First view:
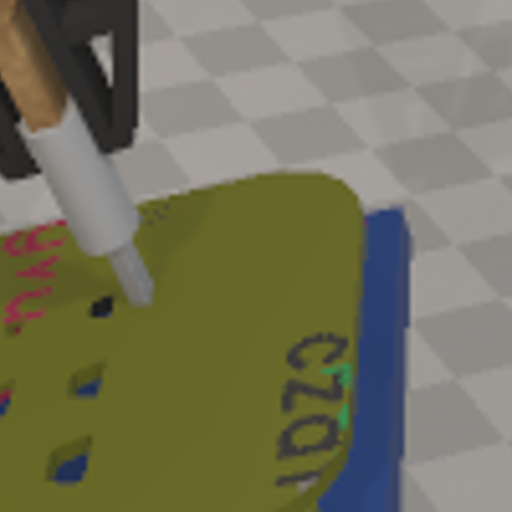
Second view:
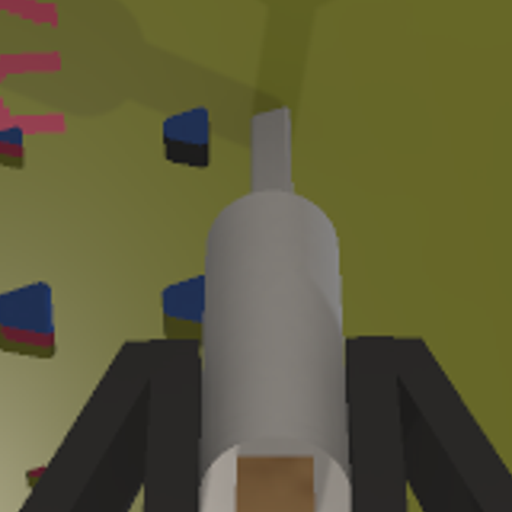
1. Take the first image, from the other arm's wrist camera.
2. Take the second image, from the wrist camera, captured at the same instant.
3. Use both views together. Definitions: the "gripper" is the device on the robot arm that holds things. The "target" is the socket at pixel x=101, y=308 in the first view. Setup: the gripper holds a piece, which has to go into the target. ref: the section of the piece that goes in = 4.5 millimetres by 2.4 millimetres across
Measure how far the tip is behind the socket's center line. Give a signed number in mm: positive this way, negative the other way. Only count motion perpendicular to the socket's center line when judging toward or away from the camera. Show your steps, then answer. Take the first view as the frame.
The first view: tip at (142, 295), socket at (101, 308)
The second view: tip at (270, 133), socket at (186, 138)
Let g be the gap along the axis, d the offset away from the first view's camera, and s the offset to the right in the first view
s ≈ 5.1 mm
In the first view it looks -0.6 mm out along the axis: 0.86 g + 0.51 d - 0.01 s = -0.6
In the second view it looks 0.0 mm out along the axis: 0.65 g - 0.72 d - 0.24 s = 0.0
Solving: g = 0.2 mm, d = -1.5 mm
So: -1.5
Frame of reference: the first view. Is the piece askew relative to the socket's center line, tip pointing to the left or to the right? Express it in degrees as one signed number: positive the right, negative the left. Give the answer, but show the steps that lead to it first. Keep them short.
Tip at (142, 295)
30 mm back along its center line: (38, 89)
If it were straight, that would be at (54, 82)
The difference has a component of 18.0 px to the left
At about 8.96 px/mm, that's 18.0 / 8.96 = 2.0 mm
Its tail end leans asin(2.0 / 30) = 4° that way, so its tip points to the right
So: +4
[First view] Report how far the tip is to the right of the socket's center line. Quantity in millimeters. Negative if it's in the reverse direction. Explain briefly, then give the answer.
Tip at (142, 295), socket at (101, 308)
Gap along the axis ≈ 0.3 mm
Pushed straight in, it lands at (143, 297)
Its miss has a component of 42.7 px to the right
Scale that way ≈ 8.42 px/mm
Offset = 42.7 / 8.42 = 5.1 mm
So: +5.1
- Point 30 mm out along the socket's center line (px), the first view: (11, 96)
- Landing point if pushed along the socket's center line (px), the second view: (270, 130)
